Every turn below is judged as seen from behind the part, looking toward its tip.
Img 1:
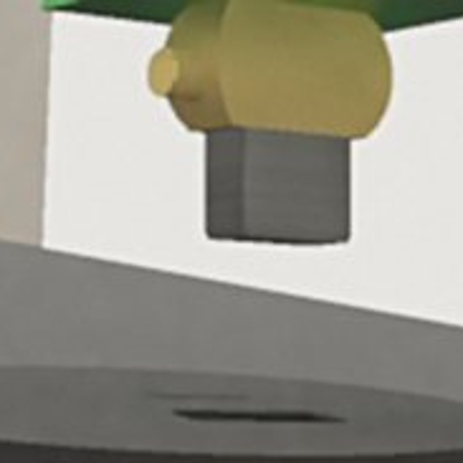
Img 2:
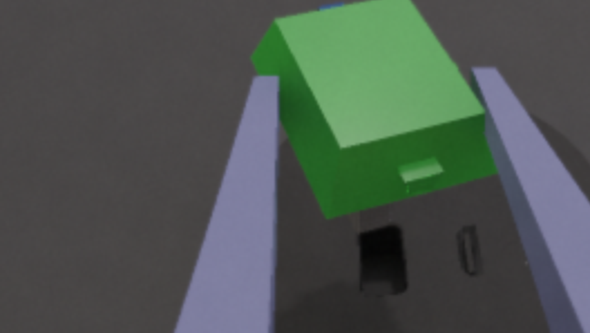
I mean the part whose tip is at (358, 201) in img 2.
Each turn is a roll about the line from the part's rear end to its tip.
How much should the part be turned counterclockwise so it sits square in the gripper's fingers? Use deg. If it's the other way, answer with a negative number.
-19

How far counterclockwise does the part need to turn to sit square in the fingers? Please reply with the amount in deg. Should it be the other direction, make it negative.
-19
